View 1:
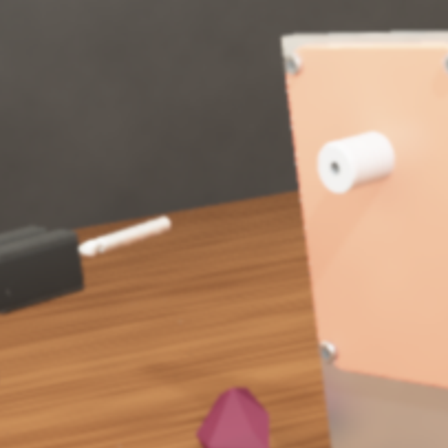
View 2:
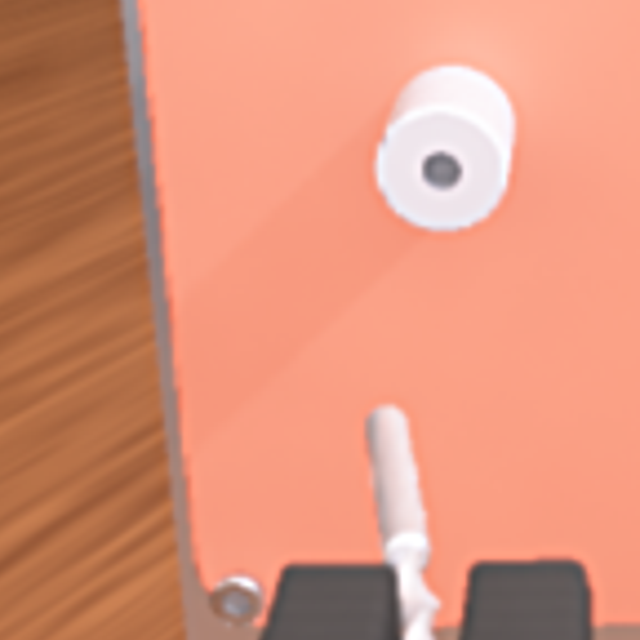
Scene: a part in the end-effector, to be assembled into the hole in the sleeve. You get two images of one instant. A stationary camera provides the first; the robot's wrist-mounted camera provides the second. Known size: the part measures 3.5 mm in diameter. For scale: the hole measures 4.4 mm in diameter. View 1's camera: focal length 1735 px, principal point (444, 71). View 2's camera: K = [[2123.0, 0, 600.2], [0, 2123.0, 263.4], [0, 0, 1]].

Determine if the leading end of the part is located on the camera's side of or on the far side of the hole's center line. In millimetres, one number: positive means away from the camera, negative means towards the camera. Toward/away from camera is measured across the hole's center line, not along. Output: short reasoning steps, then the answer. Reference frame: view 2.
View 2: leading end at (385, 423), hole at (441, 171)
View 1: leading end at (165, 224), hole at (334, 168)
Let g be the gap along the axis, d the offset away from view 2's camera, and s the offset to the right in view 2
s ≈ 0.5 mm
In view 2 it looks 21.2 mm out along the axis: 0.32 g + 0.95 d = 21.2
In view 1 it looks 45.1 mm out along the axis: 0.75 g + 0.32 d - 0.58 s = 45.1
Solving: g = 59.6 mm, d = 2.3 mm
So: 2.3

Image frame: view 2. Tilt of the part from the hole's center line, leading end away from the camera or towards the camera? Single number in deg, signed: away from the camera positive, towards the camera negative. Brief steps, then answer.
Leading end at (385, 423)
30 mm back along its center line: (414, 602)
If it were straight, that would be at (340, 609)
The difference has a component of 19.8 px towards the camera
At about 12.73 px/mm, that's 19.8 / 12.73 = 1.6 mm
Its back end leans asin(1.6 / 30) = 3° that way, so its leading end points away from the camera
So: 3

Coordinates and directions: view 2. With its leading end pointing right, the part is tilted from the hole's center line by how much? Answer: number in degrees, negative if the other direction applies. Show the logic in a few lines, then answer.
Leading end at (385, 423)
30 mm back along its center line: (414, 602)
If it were straight, that would be at (340, 609)
The difference has a component of 70.2 px right
At about 14.56 px/mm, that's 70.2 / 14.56 = 4.8 mm
Its back end leans asin(4.8 / 30) = 9° that way, so its leading end points left
So: -9

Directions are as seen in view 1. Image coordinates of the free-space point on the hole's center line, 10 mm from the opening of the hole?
(308, 176)

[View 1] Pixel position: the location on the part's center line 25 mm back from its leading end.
(96, 247)

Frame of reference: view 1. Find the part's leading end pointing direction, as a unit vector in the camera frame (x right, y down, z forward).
[0.54, -0.15, 0.82]

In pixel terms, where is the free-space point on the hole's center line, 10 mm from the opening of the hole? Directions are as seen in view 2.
(433, 201)

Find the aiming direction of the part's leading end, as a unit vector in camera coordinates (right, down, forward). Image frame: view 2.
[-0.16, -0.34, 0.93]

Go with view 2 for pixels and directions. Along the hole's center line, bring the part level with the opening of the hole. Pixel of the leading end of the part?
(441, 189)

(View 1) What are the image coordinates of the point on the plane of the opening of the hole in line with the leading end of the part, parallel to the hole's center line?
(335, 175)

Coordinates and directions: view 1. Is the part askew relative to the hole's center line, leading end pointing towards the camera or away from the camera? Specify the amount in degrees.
Away, 10 degrees
